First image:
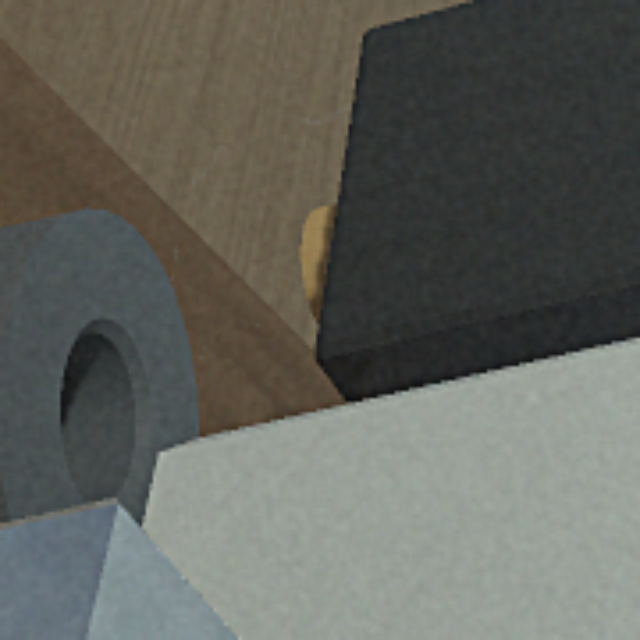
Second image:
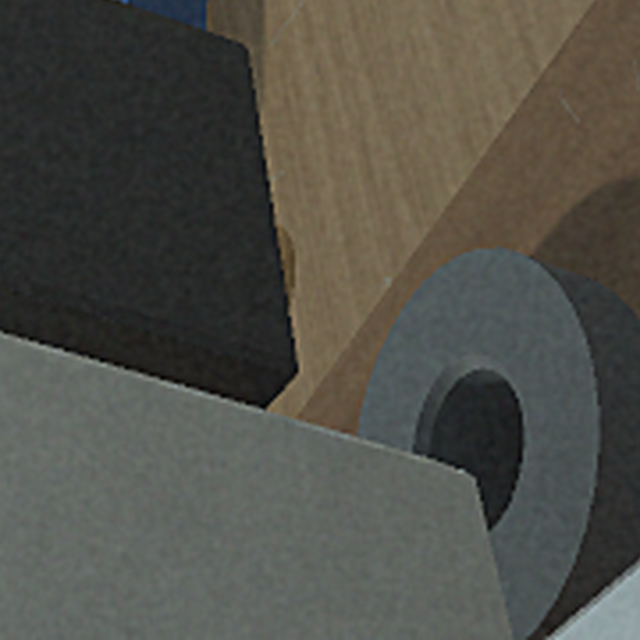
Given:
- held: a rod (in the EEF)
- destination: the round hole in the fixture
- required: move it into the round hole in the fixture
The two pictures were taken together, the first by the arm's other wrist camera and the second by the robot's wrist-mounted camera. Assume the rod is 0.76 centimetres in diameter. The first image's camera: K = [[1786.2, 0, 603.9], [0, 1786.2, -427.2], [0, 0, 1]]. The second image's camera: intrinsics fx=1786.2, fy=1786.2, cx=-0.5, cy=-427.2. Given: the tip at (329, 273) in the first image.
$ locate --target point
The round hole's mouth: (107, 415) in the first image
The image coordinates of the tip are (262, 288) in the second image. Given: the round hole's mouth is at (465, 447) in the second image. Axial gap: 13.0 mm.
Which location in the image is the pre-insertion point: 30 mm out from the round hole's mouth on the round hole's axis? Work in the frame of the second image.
(15, 297)
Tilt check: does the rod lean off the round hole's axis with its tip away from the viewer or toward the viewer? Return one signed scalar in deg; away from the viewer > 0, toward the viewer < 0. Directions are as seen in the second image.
-2
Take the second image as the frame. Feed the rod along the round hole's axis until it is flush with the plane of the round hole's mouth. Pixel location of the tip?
(441, 350)
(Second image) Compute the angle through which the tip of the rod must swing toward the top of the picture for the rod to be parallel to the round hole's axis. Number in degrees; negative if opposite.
-2
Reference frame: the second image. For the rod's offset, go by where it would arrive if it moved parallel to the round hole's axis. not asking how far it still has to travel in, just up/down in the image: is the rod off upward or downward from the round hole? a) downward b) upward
b
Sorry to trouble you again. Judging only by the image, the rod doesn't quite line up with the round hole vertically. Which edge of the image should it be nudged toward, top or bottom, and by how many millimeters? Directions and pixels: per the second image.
Bottom, 5 mm
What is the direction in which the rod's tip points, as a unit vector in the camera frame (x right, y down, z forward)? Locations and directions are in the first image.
[-0.94, 0.29, 0.18]
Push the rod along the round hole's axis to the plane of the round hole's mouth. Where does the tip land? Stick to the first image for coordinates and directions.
(132, 315)
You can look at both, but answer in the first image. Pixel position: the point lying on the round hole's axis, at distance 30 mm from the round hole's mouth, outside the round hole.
(601, 315)
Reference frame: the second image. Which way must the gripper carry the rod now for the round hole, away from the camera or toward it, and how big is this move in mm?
Toward the camera, 4 mm.
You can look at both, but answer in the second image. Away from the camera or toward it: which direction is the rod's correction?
Toward the camera.
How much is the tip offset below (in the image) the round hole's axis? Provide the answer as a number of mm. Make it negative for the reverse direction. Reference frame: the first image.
-5
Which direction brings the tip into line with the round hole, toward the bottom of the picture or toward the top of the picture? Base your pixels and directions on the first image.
Down
